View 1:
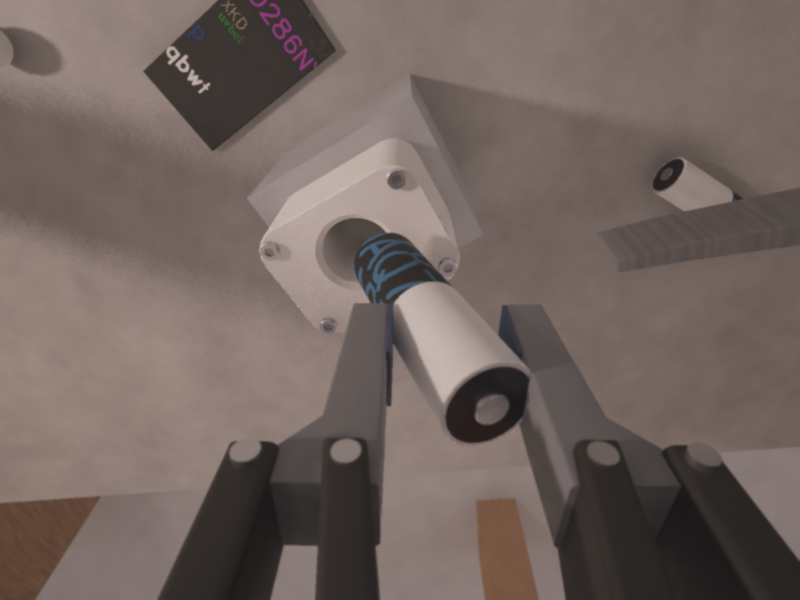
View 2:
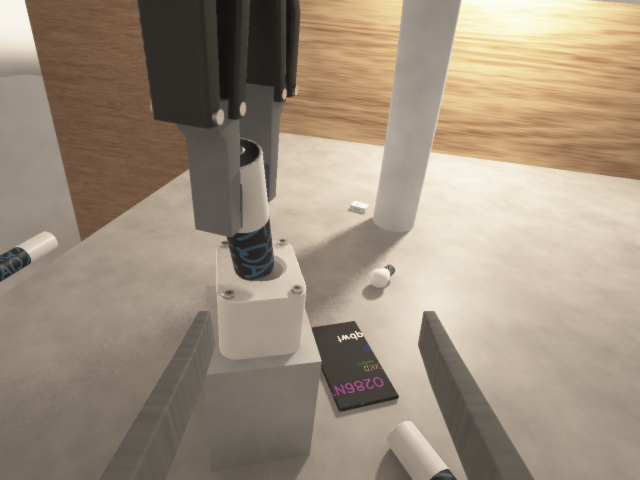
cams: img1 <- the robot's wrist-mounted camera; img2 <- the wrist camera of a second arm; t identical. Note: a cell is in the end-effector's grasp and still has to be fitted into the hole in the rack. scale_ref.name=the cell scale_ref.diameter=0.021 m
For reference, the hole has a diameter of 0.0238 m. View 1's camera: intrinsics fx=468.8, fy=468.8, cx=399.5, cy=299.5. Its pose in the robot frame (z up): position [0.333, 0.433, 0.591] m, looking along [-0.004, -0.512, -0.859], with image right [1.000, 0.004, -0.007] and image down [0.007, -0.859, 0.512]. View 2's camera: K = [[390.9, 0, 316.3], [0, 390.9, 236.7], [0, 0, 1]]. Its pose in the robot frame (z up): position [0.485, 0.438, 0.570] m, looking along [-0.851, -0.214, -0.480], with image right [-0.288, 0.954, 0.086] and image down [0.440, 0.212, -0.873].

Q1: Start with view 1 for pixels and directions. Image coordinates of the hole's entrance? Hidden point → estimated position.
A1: (357, 253)
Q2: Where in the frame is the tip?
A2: (385, 263)
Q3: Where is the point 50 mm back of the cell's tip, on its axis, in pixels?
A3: (448, 350)
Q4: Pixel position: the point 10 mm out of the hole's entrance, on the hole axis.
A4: (354, 267)
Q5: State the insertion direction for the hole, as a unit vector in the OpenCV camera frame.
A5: [0.01, -0.51, 0.86]
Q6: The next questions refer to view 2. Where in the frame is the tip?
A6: (254, 265)
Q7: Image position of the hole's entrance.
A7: (261, 266)
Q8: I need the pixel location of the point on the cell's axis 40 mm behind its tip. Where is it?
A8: (244, 208)
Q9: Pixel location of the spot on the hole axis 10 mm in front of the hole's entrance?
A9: (261, 250)
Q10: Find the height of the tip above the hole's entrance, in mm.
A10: 6.7 mm
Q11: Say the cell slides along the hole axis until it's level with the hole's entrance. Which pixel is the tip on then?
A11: (254, 275)
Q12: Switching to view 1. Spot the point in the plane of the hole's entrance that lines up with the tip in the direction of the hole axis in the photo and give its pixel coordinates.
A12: (386, 254)
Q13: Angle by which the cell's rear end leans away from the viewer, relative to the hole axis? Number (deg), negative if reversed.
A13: -4
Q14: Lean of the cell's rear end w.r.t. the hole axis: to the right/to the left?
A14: right
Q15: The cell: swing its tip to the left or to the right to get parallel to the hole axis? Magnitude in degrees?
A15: right, 18°
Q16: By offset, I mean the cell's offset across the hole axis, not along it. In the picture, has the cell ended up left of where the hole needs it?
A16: No
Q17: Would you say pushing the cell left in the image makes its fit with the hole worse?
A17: No
